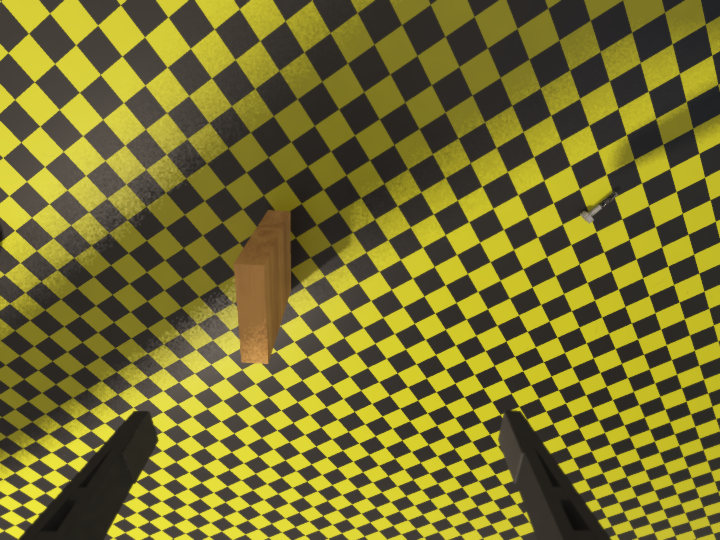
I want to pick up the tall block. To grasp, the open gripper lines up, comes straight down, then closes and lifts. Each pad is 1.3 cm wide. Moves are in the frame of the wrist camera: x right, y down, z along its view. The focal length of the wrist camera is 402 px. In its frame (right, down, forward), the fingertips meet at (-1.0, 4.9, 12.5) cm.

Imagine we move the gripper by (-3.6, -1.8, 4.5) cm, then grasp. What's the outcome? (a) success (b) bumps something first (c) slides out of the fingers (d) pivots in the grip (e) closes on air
e

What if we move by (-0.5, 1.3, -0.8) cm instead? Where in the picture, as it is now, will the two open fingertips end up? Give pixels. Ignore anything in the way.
(123, 479) and (491, 479)

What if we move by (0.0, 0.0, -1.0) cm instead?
(136, 439) and (513, 439)

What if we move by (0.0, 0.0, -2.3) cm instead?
(107, 461) and (532, 460)

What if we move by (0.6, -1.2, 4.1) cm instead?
(220, 357) and (480, 357)

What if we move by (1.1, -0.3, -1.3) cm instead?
(169, 434) and (554, 433)

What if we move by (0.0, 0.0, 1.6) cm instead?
(177, 408) and (485, 408)

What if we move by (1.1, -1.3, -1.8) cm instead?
(161, 404) and (566, 404)

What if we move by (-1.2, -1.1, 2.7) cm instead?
(160, 368) and (445, 368)
